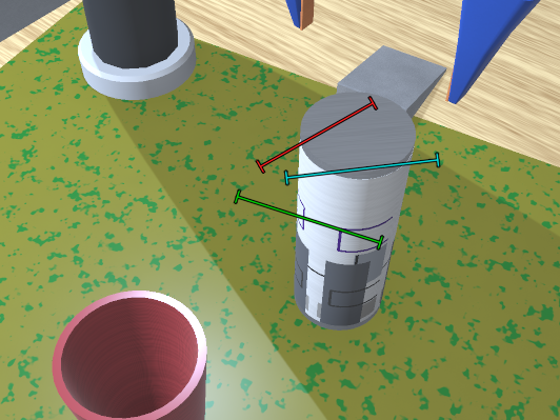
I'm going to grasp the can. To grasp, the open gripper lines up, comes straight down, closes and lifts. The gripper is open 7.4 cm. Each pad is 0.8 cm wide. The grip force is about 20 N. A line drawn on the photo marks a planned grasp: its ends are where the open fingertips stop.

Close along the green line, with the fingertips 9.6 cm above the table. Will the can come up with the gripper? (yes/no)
no
